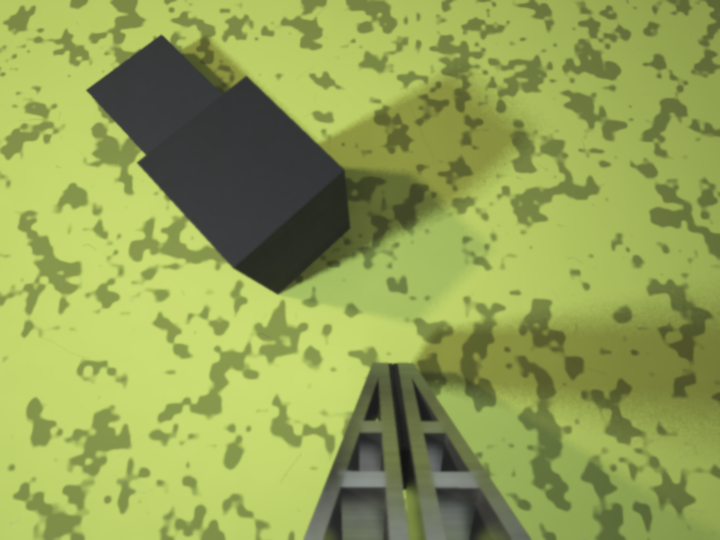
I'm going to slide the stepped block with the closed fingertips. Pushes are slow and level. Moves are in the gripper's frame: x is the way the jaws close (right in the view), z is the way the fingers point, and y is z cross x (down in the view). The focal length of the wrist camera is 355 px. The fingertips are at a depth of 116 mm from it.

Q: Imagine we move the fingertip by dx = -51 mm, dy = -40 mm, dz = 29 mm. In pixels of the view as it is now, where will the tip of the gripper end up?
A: [247, 235]

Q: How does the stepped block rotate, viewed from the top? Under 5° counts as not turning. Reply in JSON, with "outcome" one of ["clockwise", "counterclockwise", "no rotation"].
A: {"outcome": "clockwise"}

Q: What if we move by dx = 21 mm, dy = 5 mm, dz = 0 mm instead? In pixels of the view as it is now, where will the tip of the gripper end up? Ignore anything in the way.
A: [455, 394]

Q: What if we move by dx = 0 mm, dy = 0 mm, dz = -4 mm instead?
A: [392, 389]
